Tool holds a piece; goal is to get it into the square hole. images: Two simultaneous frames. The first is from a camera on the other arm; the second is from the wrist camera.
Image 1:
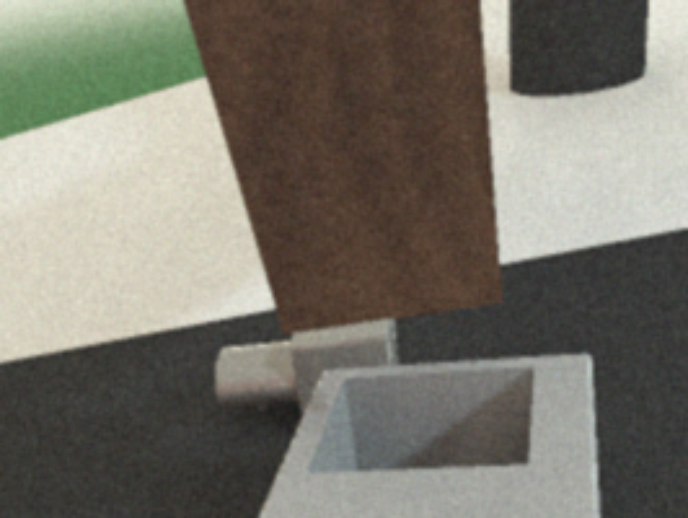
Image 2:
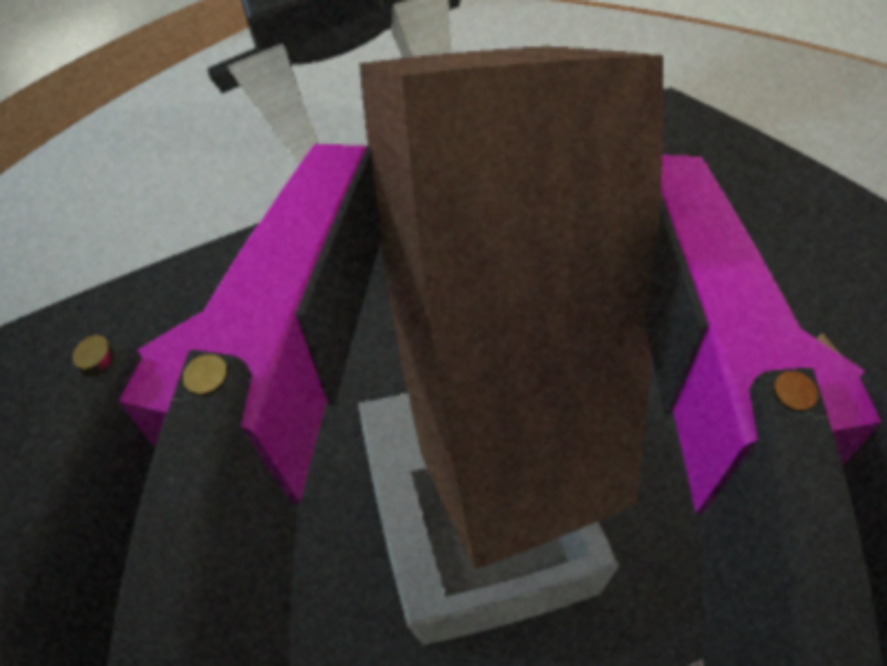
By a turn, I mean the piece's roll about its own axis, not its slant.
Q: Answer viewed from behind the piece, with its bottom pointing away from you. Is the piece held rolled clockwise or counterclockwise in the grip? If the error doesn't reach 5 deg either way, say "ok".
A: Counterclockwise
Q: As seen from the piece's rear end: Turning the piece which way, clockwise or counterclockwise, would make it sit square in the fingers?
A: Clockwise
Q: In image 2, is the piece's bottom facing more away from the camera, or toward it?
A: Away
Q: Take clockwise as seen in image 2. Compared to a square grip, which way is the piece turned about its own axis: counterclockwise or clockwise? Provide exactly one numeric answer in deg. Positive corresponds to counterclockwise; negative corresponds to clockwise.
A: 23.5
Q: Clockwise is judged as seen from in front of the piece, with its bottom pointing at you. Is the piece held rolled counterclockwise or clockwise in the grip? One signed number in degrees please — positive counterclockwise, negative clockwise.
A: -23.5
